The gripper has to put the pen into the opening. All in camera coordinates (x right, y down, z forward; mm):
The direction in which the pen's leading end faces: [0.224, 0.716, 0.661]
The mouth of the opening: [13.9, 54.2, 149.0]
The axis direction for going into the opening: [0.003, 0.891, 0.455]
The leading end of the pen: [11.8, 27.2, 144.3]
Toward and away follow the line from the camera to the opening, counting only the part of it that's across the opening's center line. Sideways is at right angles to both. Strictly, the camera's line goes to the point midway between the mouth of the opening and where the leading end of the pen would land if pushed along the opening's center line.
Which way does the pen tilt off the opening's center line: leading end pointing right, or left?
Right

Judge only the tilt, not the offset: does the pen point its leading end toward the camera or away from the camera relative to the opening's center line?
Away

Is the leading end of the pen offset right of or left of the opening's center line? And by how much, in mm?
Left, 2.8 mm

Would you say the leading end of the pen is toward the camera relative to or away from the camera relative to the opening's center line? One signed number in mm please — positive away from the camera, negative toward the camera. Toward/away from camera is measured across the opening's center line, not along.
7.8
